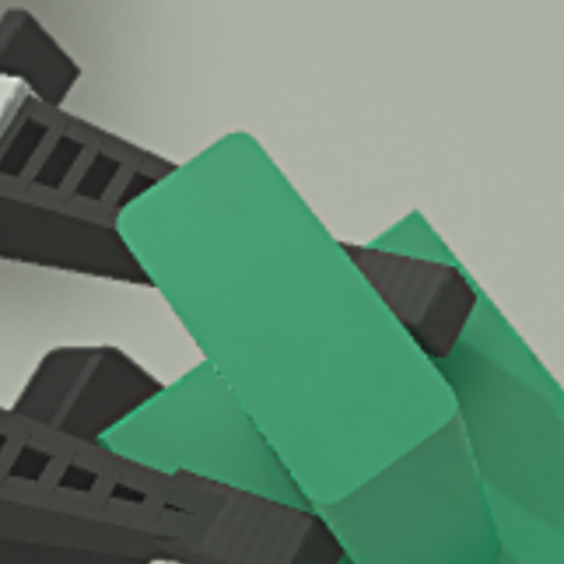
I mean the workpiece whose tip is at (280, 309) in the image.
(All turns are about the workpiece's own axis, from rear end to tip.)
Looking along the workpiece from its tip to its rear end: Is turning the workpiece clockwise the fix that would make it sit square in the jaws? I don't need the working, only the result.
no
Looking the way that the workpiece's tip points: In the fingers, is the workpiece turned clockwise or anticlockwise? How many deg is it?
anticlockwise, 28°
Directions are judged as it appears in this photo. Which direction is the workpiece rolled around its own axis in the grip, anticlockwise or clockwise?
clockwise
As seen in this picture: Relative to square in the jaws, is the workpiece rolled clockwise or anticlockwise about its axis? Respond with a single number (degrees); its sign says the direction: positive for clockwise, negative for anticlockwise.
+28
